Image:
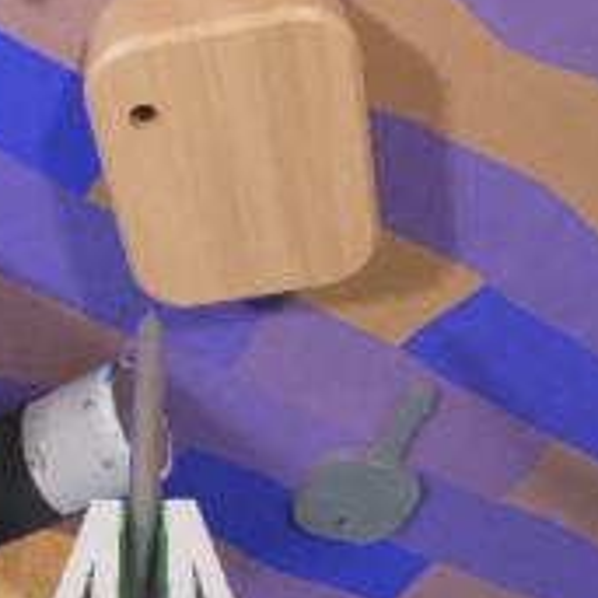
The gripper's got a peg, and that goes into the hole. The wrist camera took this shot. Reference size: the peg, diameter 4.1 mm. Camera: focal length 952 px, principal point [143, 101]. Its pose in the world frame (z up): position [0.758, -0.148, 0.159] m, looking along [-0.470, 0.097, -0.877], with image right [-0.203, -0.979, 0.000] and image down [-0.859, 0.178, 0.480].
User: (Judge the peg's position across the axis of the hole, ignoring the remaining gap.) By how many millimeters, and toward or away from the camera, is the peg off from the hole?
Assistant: 11.7 mm away from the camera.
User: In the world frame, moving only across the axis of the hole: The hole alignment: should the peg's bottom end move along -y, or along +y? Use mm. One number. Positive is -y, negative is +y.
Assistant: 1.4
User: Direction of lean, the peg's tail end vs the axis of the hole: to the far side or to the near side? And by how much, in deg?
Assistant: far side, 21 degrees
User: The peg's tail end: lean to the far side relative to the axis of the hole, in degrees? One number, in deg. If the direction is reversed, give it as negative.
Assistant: 21
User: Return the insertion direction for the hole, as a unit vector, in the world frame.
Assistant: [0.00, 0.00, -1.00]
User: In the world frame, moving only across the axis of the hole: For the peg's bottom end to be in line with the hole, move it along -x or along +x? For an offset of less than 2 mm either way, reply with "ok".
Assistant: +x
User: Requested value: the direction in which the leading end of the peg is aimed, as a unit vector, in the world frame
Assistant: [0.35, -0.11, -0.93]
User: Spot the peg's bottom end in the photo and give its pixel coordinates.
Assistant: [151, 316]
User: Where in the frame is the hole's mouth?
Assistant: [144, 117]
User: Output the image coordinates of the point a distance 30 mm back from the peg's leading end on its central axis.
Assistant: [142, 543]
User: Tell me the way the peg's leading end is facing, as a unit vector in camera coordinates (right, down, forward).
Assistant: [0.04, -0.77, 0.64]
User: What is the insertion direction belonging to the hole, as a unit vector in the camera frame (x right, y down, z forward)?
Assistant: [0.00, -0.48, 0.88]
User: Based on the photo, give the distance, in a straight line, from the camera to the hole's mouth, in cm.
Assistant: 15.9 cm
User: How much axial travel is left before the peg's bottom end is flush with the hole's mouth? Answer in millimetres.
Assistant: 35.7 mm
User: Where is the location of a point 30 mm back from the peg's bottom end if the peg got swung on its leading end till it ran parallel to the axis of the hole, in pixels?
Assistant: [153, 496]
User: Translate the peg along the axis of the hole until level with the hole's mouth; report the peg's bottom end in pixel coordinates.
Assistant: [149, 176]
